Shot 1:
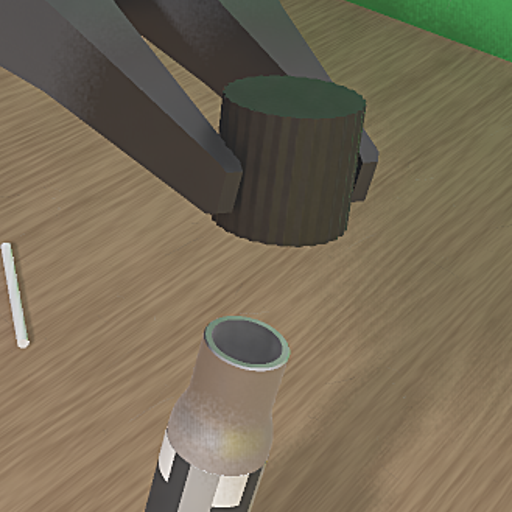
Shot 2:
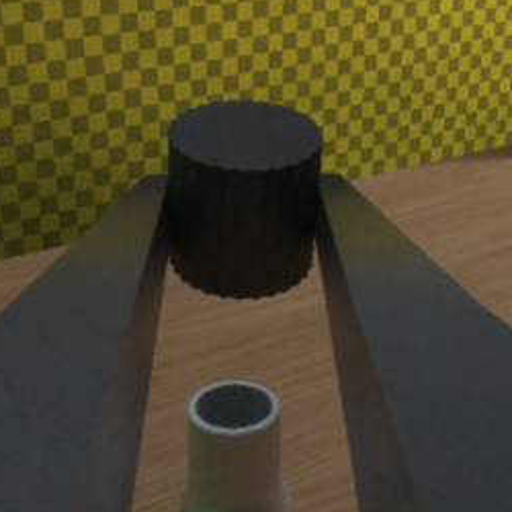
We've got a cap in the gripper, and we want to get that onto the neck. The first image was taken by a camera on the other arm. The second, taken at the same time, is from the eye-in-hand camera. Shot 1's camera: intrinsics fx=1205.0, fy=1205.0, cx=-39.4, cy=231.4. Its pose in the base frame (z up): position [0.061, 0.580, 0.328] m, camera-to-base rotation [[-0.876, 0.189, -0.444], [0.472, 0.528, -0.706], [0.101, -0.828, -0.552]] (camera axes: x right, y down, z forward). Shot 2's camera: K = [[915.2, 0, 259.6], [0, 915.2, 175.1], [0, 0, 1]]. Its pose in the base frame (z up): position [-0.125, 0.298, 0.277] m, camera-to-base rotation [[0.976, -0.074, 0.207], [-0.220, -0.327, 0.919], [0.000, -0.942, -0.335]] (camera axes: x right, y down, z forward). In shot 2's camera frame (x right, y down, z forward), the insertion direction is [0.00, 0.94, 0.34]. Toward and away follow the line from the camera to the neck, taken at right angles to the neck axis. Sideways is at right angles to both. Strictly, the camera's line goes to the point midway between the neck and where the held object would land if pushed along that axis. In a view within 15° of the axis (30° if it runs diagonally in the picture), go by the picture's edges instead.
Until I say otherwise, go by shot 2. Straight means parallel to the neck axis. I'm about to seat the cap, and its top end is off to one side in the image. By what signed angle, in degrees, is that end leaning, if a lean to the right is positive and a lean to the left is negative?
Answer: 2.2°
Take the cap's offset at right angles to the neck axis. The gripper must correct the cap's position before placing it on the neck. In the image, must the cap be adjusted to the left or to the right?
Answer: To the left
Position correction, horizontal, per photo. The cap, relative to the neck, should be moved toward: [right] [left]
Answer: Left
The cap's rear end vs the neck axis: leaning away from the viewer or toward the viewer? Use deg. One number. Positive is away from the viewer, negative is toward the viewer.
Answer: -10.3
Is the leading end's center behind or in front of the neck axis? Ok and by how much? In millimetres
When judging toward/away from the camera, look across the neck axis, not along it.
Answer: behind, 0.4 mm
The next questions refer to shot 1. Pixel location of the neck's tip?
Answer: (247, 341)
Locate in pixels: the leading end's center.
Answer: (277, 218)
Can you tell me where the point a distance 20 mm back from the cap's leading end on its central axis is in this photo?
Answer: (290, 120)
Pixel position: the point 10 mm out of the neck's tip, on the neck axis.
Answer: (258, 302)
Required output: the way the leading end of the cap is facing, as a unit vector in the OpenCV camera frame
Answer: [-0.01, 0.91, 0.42]
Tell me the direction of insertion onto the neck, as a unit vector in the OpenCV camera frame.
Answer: [-0.10, 0.83, 0.55]
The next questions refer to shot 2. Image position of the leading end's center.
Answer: (241, 255)
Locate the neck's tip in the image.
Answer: (233, 405)
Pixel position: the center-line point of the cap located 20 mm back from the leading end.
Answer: (244, 157)
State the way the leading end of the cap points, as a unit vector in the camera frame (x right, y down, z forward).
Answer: [-0.04, 0.87, 0.50]
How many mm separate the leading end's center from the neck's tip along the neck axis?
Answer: 30.8 mm
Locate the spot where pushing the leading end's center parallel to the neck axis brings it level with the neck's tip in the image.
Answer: (242, 404)
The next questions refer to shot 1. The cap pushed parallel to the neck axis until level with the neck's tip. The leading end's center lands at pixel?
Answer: (241, 343)
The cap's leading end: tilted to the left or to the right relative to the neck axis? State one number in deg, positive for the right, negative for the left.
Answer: +8.0
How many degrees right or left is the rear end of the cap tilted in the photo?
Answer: 8.0° left.
